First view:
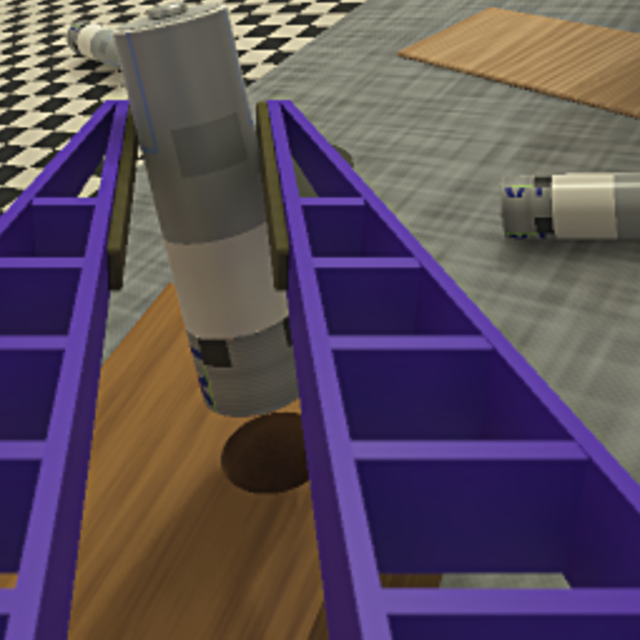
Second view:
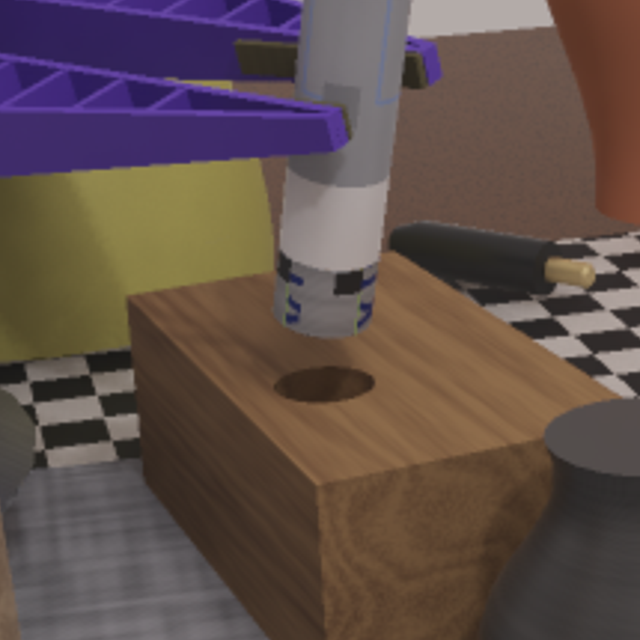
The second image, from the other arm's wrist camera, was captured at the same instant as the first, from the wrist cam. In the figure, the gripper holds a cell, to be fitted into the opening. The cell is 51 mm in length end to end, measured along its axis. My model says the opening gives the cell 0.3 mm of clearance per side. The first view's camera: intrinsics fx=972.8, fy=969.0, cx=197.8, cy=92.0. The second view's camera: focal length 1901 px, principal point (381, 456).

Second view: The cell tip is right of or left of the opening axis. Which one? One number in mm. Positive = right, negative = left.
0.2

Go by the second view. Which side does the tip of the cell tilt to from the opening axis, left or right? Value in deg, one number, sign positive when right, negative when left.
-9

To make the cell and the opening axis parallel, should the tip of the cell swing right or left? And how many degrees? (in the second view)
right, 9°

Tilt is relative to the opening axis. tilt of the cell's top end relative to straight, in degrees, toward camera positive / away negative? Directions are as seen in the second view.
+8°

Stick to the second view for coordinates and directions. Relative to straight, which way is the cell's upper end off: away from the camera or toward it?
Its upper end is off toward the camera.
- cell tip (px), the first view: (257, 389)
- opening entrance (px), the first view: (274, 450)
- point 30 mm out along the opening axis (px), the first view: (225, 263)
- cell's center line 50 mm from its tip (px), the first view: (168, 15)
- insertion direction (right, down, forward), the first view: [0.23, 0.90, 0.37]
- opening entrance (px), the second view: (324, 384)
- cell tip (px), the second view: (321, 317)
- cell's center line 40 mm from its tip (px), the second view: (351, 50)
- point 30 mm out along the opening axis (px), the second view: (313, 184)
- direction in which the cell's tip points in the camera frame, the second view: [-0.12, 0.85, 0.51]
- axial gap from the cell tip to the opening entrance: 10.4 mm
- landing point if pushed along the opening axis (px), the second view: (325, 384)
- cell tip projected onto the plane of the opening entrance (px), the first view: (273, 450)
